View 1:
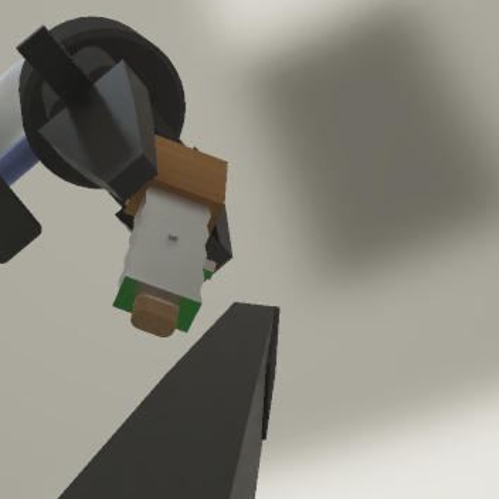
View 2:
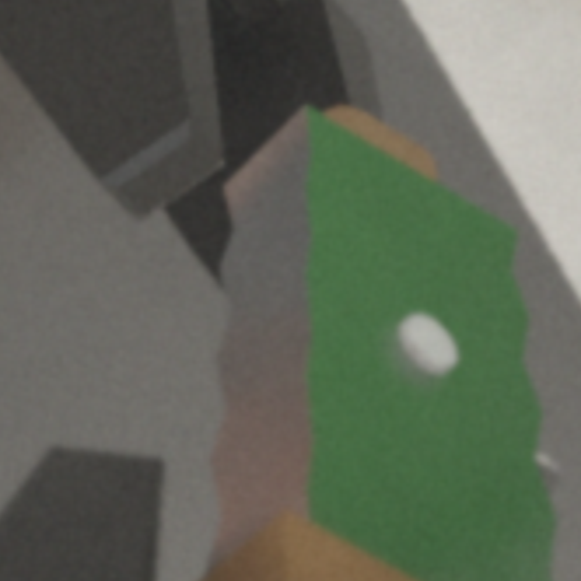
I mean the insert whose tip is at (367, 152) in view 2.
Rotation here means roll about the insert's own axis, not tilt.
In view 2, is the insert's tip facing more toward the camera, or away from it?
away
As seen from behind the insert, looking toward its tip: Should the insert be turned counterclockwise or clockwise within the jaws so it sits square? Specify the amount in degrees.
counterclockwise, 32°
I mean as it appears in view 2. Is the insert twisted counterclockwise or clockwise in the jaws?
clockwise
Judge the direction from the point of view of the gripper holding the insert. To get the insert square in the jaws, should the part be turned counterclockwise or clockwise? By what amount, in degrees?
counterclockwise, 32°
